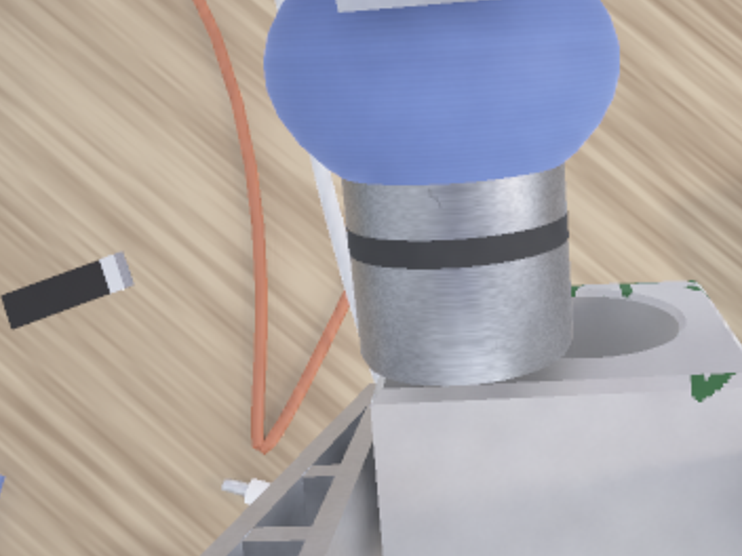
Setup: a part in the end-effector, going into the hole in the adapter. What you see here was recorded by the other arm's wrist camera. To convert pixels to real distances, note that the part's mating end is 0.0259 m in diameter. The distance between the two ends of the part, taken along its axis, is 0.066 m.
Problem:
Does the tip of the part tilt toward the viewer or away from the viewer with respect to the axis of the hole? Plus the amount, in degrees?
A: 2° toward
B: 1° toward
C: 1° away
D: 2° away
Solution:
A
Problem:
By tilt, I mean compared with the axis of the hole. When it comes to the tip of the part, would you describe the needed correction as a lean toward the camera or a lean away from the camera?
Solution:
Away
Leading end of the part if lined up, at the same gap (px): (581, 299)
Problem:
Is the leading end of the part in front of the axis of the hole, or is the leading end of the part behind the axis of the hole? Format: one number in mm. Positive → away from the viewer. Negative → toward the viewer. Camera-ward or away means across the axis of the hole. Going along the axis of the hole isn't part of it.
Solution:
-18.4
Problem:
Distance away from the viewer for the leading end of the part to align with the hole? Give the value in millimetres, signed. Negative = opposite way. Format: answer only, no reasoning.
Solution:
18.4
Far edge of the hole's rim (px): (576, 291)
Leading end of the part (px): (468, 349)
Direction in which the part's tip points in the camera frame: [0.05, 0.96, 0.26]
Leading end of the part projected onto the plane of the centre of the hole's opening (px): (470, 373)
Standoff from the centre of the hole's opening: 3.1 mm
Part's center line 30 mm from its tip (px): (448, 102)
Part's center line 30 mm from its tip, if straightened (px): (456, 102)
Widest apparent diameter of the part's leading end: 202 px
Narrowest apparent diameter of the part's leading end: 64 px
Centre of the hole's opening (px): (582, 320)
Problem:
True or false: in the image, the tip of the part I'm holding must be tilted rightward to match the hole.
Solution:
False
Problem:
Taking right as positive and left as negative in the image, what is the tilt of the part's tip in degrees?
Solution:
2°
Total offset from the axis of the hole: 23.7 mm
